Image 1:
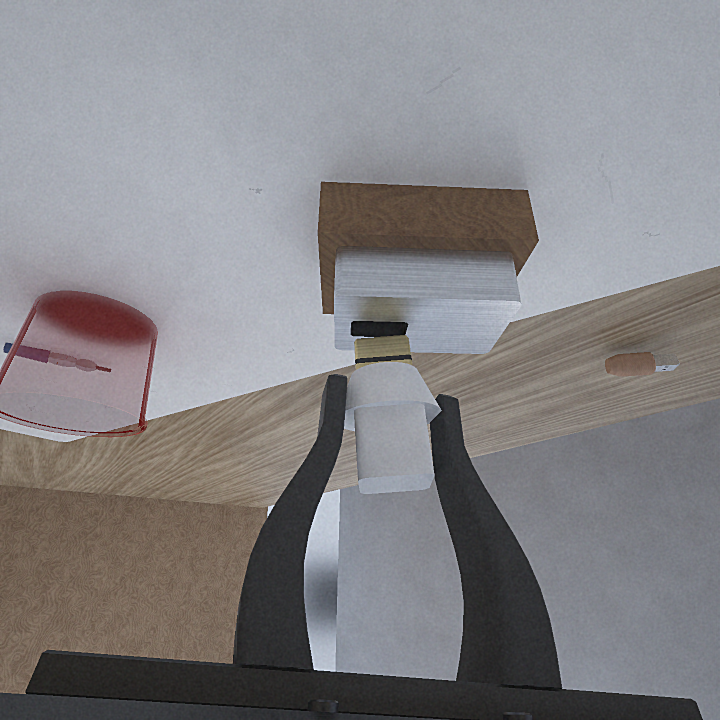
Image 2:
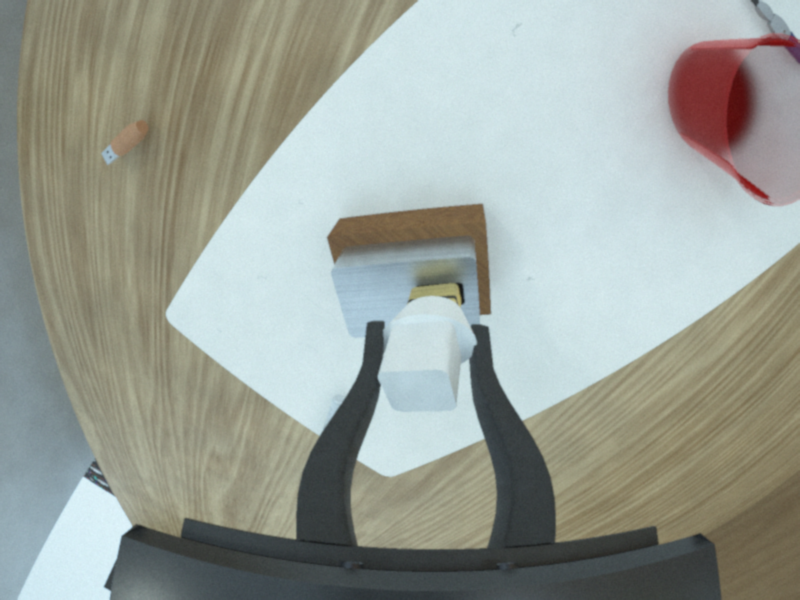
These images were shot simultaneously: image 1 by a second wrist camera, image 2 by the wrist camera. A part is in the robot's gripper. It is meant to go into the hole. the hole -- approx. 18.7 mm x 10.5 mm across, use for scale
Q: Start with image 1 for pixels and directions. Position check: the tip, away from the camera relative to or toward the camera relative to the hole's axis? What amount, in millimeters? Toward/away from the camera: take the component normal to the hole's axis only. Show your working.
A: Image 1: tip at (381, 344), hole at (378, 329)
Image 2: tip at (436, 295), hole at (440, 295)
Let g be the gap along the axis, d the offset away from image 1's camera, and s the offset to the right in image 1
s ≈ 0.7 mm
In image 1 it looks 4.9 mm out along the axis: 0.87 g + 0.5 d = 4.9
In image 2 it looks 0.0 mm out along the axis: 0.56 g - 0.8 d + 0.22 s = 0.0
Solving: g = 3.9 mm, d = 2.9 mm
=> away, 2.9 mm
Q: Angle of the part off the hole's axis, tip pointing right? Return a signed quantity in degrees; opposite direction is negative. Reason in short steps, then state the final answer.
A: Tip at (381, 344)
30 mm back along its center line: (389, 429)
If it were straight, that would be at (382, 431)
The difference has a component of 7.3 px right
At about 3.31 px/mm, that's 7.3 / 3.31 = 2.2 mm
Its rear end leans asin(2.2 / 30) = 4° that way, so its tip points left
=> -4
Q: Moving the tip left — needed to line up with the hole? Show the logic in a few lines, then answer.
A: Tip at (381, 344), hole at (378, 329)
Gap along the axis ≈ 3.9 mm
Pushed straight in, it lands at (381, 333)
Its miss has a component of 2.2 px right
Scale that way ≈ 2.99 px/mm
Offset = 2.2 / 2.99 = 0.7 mm
=> yes
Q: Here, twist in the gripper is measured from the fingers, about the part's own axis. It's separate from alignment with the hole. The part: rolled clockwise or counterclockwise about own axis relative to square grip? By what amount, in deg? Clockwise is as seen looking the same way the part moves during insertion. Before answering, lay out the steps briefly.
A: Across its tip, its midline runs from (355, 346) to (406, 342)
Square in the fingers, that would run from (356, 342) to (405, 345)
So it's rolled about 16° counterclockwise
=> counterclockwise, 16 degrees
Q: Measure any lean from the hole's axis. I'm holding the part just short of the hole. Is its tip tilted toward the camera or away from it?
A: Away from the camera.
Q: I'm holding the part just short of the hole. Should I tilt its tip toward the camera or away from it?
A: Toward the camera.
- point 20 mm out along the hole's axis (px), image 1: (379, 385)
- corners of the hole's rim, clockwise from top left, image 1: (351, 320), (409, 322), (404, 337), (350, 336)
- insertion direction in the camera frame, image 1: [0.01, -0.90, 0.43]
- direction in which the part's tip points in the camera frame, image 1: [-0.06, -0.87, 0.49]
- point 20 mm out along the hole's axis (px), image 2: (437, 327)
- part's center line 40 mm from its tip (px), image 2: (421, 375)
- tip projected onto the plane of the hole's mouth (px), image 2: (436, 289)
